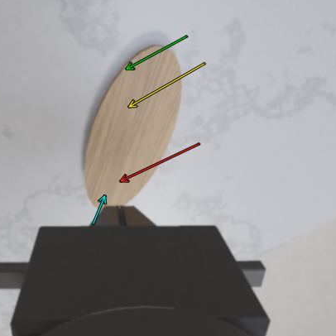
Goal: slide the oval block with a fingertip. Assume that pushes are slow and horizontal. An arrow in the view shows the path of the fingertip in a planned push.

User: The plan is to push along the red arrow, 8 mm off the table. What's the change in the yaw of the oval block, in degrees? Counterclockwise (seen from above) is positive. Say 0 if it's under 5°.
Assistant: -22
